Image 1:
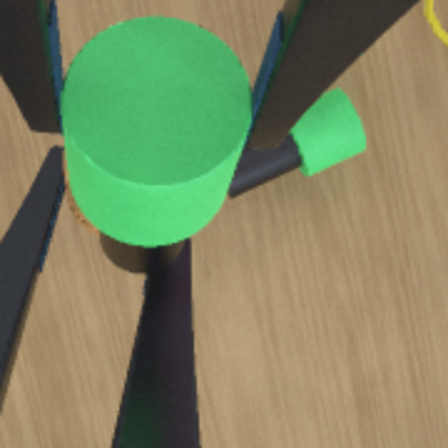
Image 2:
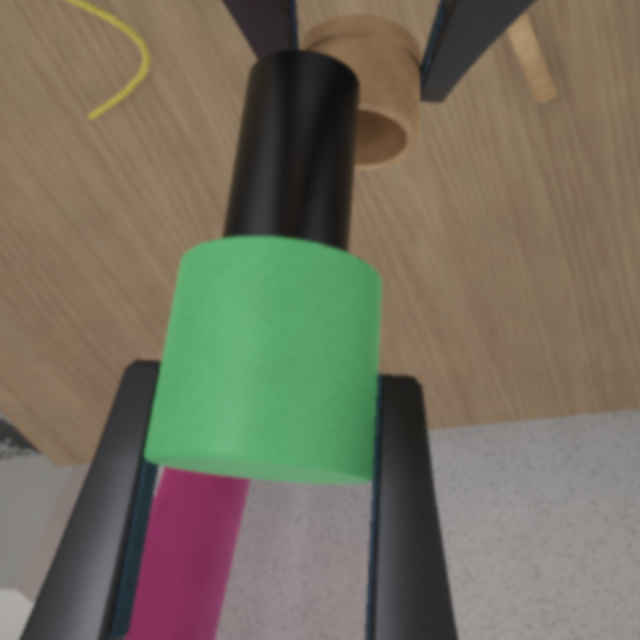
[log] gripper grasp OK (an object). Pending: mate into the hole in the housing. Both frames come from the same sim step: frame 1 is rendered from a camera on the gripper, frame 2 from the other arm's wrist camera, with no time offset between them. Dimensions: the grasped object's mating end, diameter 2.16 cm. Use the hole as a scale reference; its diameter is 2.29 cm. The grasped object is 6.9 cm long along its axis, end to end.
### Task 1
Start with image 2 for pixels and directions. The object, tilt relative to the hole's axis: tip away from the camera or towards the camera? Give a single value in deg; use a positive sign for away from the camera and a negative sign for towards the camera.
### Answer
0
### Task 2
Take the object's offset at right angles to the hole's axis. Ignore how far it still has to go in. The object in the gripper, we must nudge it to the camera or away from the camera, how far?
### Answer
Away from the camera, 17.8 mm.
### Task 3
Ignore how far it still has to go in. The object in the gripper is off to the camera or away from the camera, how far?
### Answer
To the camera, 17.8 mm.
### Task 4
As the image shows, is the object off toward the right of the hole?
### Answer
No
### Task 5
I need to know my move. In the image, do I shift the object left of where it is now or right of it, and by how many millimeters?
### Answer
Right of it, 11.0 mm
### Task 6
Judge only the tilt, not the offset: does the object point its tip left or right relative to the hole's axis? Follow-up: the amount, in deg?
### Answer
0°
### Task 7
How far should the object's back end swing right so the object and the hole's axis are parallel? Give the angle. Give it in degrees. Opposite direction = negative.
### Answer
0
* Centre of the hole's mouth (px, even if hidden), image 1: (116, 159)
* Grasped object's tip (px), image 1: (141, 232)
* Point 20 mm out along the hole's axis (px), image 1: (116, 124)
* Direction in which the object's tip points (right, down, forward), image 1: [0.01, 0.30, 0.95]
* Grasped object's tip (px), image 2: (304, 85)
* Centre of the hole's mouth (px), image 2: (353, 138)
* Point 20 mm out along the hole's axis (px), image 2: (347, 223)
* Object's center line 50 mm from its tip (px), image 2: (273, 343)
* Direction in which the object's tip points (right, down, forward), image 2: [0.09, -0.89, 0.44]
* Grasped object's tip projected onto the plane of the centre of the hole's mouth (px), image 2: (304, 85)
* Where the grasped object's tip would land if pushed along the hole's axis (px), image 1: (141, 233)
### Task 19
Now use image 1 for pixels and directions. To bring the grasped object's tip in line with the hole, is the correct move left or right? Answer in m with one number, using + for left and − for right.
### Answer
+0.0077
